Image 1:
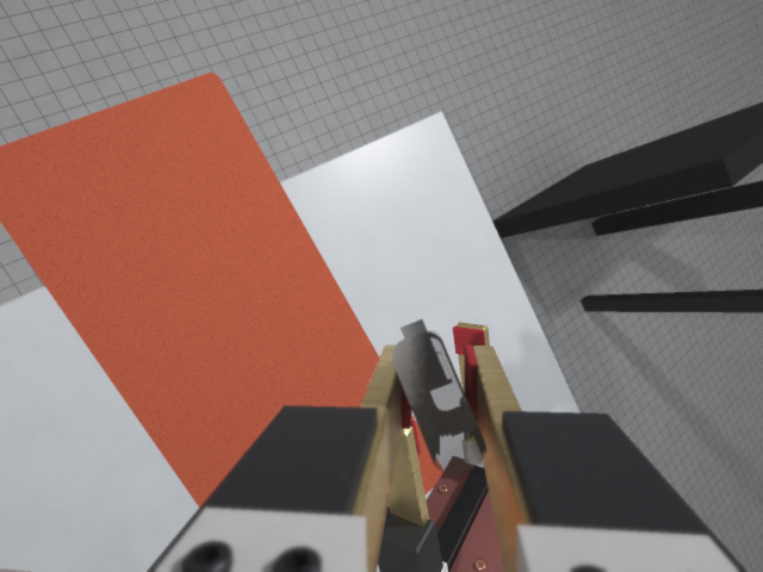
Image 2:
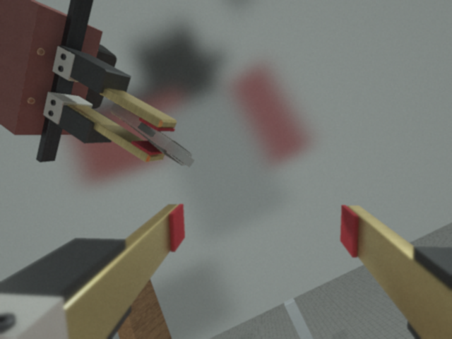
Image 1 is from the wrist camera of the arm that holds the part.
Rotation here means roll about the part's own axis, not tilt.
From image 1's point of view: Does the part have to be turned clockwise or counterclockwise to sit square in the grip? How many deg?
22° clockwise
